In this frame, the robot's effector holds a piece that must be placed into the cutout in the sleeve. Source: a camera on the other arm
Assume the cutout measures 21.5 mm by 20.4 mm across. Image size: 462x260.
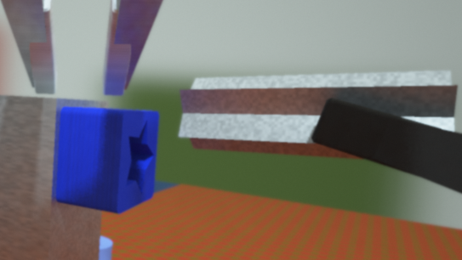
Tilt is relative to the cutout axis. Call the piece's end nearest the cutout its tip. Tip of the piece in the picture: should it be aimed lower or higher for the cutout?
higher
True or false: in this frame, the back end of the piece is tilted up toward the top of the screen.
True
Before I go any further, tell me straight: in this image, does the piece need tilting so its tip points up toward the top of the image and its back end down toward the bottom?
Yes
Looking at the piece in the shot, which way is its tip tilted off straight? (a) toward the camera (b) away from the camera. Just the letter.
b
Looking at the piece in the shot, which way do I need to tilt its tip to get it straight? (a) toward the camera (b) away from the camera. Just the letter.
a
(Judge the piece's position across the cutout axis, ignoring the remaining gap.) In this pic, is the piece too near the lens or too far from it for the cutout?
Too far
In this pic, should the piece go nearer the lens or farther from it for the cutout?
Nearer
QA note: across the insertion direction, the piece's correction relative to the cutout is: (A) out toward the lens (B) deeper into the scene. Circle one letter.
A
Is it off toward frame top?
Yes
